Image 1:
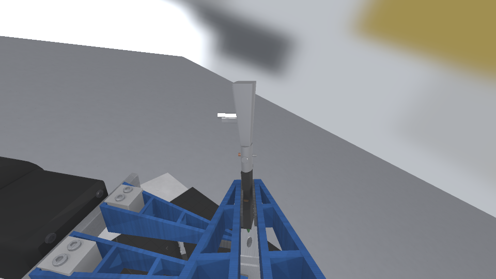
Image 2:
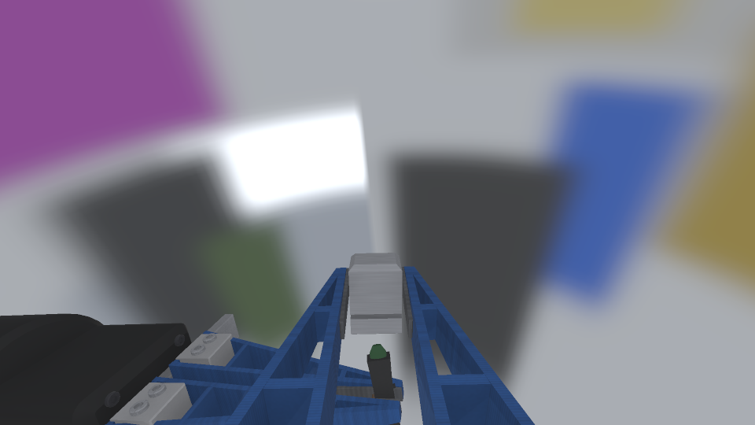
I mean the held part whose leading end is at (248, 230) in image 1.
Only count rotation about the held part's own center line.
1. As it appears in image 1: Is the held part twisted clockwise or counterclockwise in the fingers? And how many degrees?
11.9° clockwise
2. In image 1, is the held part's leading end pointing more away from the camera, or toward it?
Away
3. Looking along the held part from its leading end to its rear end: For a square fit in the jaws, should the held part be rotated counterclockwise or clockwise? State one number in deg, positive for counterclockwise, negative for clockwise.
-11.9
